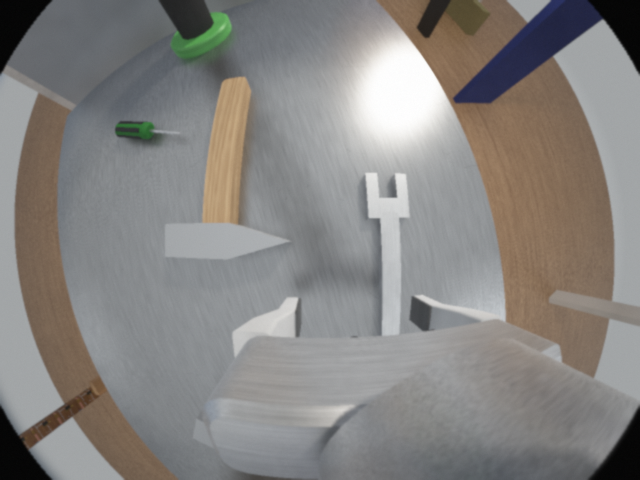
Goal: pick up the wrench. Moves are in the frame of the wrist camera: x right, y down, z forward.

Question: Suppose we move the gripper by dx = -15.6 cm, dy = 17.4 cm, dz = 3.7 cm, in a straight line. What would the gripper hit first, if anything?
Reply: The steel cube

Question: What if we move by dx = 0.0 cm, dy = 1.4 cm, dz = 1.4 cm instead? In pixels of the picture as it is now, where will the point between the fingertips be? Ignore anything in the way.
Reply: (354, 321)

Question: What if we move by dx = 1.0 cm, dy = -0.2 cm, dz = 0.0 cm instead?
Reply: (372, 306)

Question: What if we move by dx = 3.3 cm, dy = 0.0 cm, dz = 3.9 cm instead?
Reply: (386, 295)
